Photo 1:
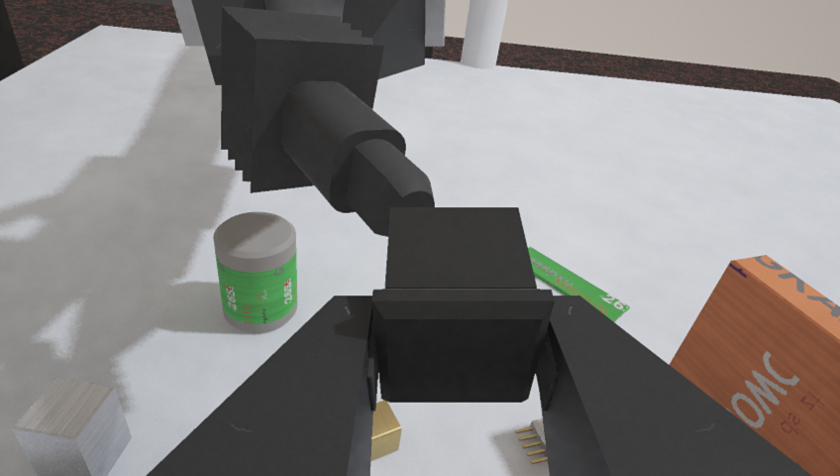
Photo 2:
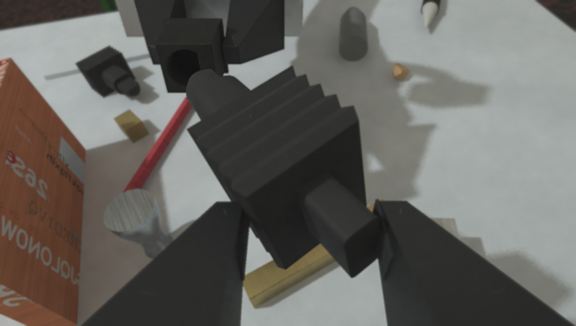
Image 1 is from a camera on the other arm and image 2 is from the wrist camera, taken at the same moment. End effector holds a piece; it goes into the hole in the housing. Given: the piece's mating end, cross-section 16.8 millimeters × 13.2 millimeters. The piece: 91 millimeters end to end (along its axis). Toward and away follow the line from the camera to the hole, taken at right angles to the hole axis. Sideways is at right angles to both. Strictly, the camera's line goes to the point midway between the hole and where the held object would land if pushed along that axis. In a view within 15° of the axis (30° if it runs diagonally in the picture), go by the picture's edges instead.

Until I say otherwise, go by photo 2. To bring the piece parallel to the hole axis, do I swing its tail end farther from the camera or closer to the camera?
Farther

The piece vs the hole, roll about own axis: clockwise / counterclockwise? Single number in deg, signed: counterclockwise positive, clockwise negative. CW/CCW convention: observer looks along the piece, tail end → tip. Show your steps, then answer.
Across its tip, its midline runs from [191, 91] to [212, 79]
Matched to the hole, that would run from [190, 88] to [213, 81]
So it's rolled about 15° counterclockwise
Final answer: +15

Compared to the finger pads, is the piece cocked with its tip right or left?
Left

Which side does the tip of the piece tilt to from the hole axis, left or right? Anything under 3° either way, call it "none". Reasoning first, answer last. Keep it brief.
Tip at [202, 85]
50 mm back along its center line: [269, 153]
If it were straight, that would be at [170, 174]
The difference has a component of 82.8 px right
At about 3.47 px/mm, that's 82.8 / 3.47 = 23.9 mm
Its tail end leans asin(23.9 / 50) = 29° that way, so its tip points left
Final answer: Left

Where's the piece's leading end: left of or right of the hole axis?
Right
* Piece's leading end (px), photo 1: [411, 215]
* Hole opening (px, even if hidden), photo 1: [451, 252]
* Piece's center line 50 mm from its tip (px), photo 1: [310, 114]
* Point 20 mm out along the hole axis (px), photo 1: [447, 188]
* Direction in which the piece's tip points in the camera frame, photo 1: [0.55, 0.57, -0.61]
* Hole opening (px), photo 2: [188, 69]
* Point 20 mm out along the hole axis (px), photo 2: [176, 95]
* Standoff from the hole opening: 11.4 mm
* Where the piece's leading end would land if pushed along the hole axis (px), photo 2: [207, 71]
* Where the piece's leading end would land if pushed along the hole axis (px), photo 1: [410, 254]
